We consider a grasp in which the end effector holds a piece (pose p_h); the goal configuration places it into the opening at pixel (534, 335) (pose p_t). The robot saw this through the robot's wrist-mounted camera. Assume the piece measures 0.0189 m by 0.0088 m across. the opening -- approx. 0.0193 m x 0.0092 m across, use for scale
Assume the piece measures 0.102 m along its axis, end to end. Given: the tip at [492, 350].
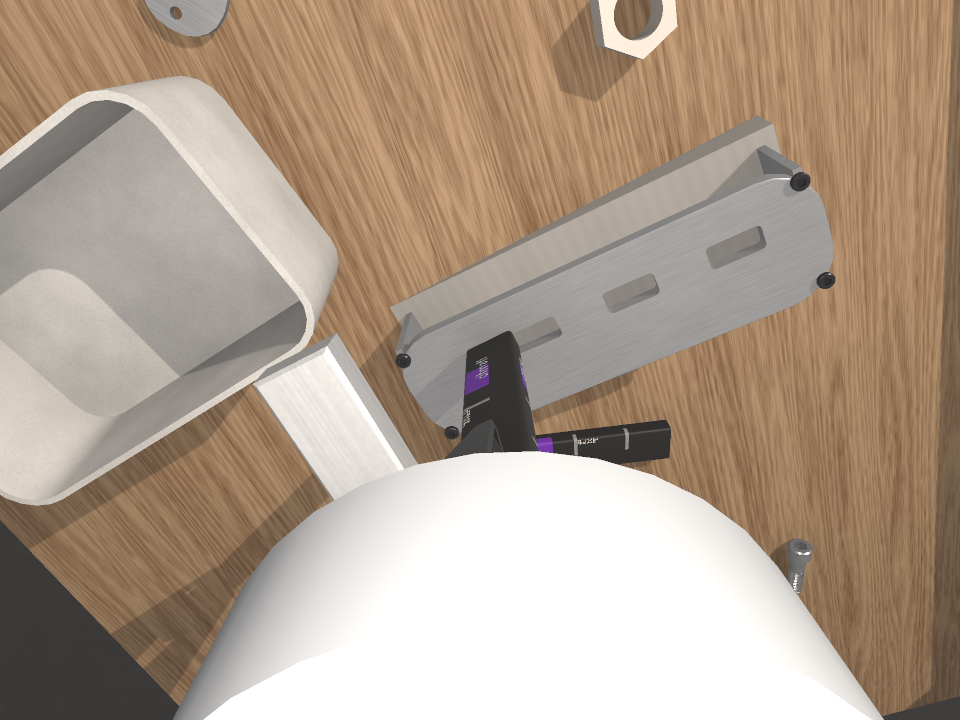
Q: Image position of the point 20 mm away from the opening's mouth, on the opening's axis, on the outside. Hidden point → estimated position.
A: [537, 363]

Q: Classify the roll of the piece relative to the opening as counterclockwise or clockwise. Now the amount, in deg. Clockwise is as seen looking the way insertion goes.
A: 0 deg

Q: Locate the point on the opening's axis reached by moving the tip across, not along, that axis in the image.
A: [535, 339]

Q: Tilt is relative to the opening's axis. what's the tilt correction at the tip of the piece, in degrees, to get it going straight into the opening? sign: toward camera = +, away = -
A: +11°

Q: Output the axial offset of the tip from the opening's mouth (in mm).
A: 3.1

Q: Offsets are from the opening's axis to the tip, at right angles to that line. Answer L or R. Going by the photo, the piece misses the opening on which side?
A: L

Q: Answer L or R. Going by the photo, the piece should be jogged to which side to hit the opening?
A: R

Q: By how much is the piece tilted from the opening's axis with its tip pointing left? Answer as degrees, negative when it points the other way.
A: 2

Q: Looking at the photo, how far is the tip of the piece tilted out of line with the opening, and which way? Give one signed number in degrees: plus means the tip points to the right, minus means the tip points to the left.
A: -2°

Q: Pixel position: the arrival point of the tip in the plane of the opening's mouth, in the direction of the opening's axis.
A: [492, 345]

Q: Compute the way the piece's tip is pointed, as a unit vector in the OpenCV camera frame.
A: [0.00, -0.34, 0.94]

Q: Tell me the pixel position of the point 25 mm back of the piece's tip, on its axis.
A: [494, 373]

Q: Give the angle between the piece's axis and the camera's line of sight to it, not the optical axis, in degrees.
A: 19

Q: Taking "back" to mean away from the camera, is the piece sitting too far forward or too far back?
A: too far back

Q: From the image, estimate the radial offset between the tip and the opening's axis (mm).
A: 16.4
